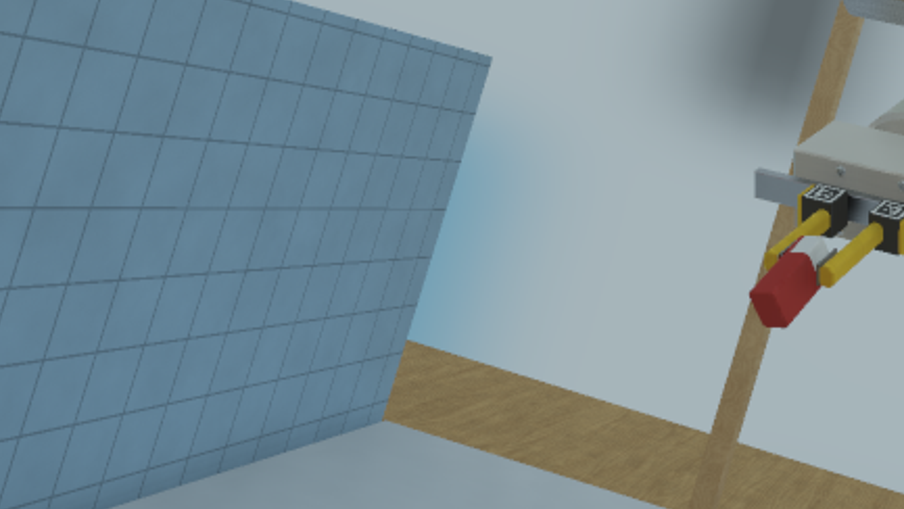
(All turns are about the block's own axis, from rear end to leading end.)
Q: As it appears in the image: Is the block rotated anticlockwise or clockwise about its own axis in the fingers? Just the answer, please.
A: Anticlockwise
